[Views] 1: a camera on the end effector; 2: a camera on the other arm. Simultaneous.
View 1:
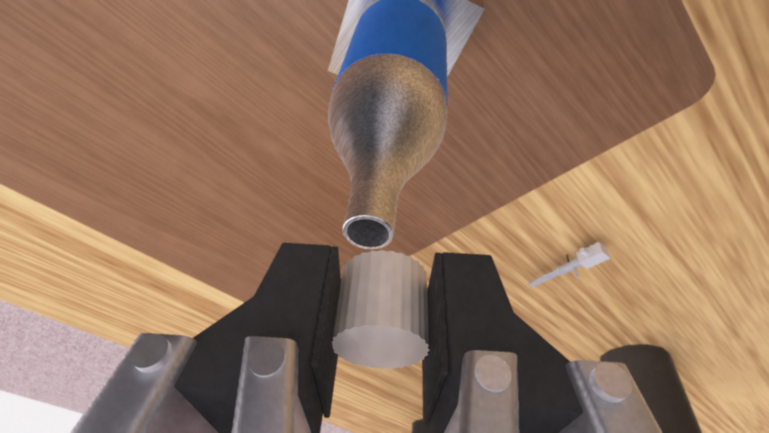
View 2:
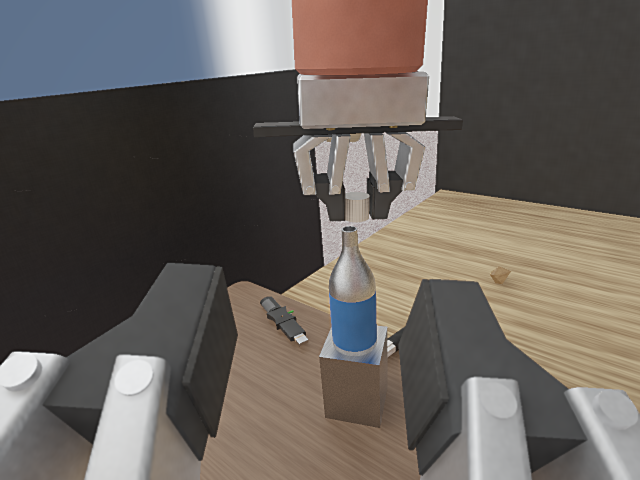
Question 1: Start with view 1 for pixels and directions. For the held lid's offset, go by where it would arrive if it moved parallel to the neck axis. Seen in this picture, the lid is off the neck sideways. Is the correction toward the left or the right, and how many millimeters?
Toward the left, 5 mm

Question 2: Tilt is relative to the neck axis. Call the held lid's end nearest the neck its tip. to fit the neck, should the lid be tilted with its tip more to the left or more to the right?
right

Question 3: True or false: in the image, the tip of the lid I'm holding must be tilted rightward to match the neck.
True

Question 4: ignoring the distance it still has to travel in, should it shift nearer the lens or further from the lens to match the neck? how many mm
nearer the lens, 2 mm
